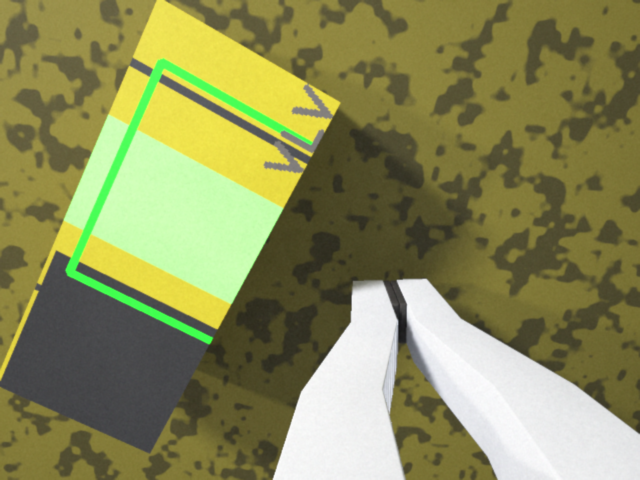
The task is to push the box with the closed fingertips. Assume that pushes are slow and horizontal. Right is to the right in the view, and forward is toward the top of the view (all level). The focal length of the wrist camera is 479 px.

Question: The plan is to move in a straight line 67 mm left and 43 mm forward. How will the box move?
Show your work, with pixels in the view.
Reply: The push goes from [389, 298] to [127, 139].
In the view, it goes mostly left.
The center of mass is at [179, 231]. Projected to the push's height, it's at [186, 226].
The push's line passes above the center of mass.
Pushing left, above the center of mass, turns it counterclockwise.
Answer: It slides, and turns counterclockwise by about 55° (seen from above).

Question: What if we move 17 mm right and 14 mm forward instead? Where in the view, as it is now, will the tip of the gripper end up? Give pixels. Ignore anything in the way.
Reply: [455, 250]

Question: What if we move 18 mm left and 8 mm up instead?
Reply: [325, 309]

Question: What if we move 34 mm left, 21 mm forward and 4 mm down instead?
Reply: [265, 219]

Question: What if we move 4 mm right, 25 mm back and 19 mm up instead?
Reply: [413, 422]

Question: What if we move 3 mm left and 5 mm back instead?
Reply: [378, 313]
